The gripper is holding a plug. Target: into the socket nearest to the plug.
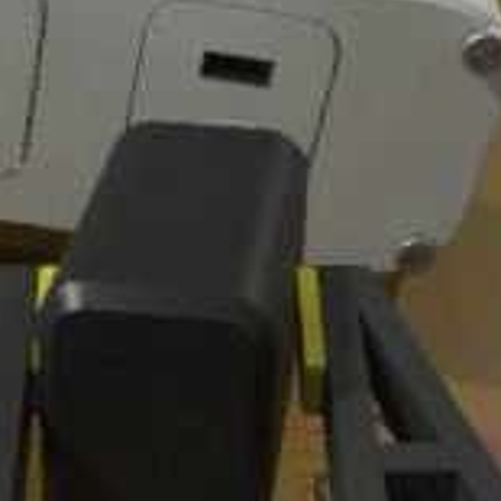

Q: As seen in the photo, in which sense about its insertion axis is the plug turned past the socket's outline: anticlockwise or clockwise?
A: anticlockwise

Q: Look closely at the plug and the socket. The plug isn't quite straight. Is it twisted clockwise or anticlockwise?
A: anticlockwise

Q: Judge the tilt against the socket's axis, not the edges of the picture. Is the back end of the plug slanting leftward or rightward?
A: It slants leftward.

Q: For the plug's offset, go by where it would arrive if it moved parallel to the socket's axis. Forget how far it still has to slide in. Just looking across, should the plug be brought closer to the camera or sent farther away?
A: closer

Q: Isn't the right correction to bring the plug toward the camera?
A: Yes

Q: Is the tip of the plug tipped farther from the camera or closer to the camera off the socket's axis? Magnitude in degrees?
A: 10° farther

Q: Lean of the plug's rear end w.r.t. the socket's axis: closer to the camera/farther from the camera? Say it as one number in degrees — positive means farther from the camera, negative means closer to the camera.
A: -10

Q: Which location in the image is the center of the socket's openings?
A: (226, 116)

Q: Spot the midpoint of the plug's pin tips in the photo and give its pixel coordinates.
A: (228, 177)

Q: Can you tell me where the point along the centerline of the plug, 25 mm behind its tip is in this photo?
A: (198, 279)

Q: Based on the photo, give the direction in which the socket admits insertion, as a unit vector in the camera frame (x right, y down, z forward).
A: [0.00, -0.64, 0.77]

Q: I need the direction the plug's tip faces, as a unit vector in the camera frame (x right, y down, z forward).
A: [0.14, -0.50, 0.86]

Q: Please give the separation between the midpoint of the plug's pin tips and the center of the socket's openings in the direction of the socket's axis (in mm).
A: 12.0

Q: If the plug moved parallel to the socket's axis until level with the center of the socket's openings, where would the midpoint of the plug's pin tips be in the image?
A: (225, 122)

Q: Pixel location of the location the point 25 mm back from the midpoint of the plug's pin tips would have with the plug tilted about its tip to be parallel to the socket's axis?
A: (234, 314)

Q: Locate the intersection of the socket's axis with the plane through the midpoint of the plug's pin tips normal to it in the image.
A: (228, 171)
